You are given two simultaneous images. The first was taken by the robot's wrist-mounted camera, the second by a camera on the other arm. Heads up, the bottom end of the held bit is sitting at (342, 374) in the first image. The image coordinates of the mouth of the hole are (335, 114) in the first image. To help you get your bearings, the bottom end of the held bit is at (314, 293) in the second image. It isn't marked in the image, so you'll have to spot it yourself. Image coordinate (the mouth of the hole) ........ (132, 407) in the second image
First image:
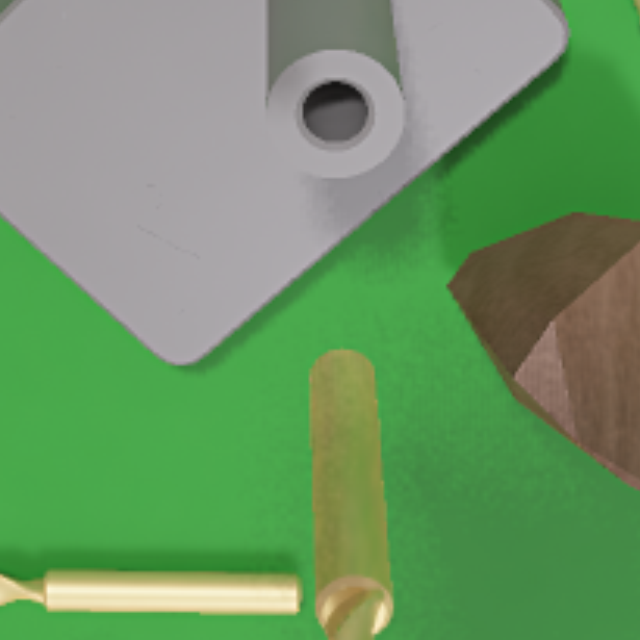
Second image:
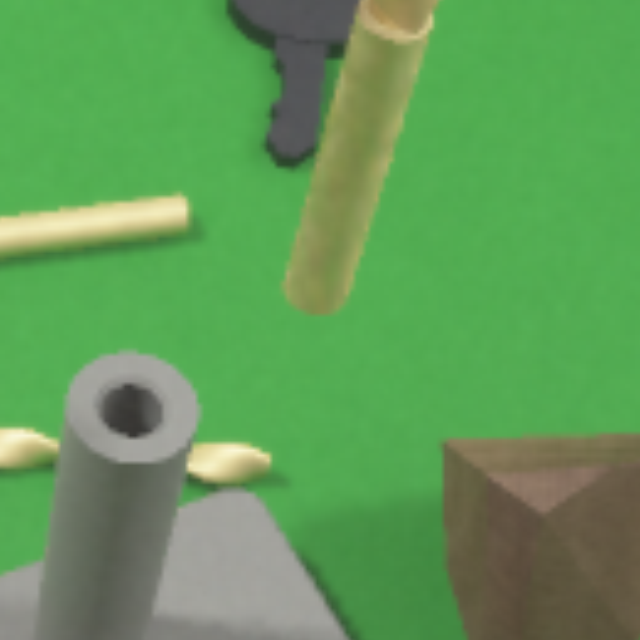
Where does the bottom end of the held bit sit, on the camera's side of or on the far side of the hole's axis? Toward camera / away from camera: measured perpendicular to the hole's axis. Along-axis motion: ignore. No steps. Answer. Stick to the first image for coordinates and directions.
Far side

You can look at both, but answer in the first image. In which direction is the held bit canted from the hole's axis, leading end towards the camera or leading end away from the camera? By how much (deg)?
0.0 deg
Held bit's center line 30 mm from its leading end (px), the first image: (353, 602)
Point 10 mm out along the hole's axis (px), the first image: (338, 164)
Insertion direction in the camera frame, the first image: [0.00, -0.47, 0.88]
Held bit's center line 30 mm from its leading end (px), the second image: (394, 20)
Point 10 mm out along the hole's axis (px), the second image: (145, 339)
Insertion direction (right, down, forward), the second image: [-0.04, 0.60, 0.80]
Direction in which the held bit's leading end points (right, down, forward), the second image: [-0.04, 0.60, 0.80]
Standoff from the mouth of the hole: 22.0 mm
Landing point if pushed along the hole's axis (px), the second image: (269, 447)
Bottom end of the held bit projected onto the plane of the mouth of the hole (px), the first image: (335, 247)

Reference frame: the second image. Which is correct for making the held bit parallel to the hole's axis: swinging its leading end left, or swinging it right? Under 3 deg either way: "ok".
ok
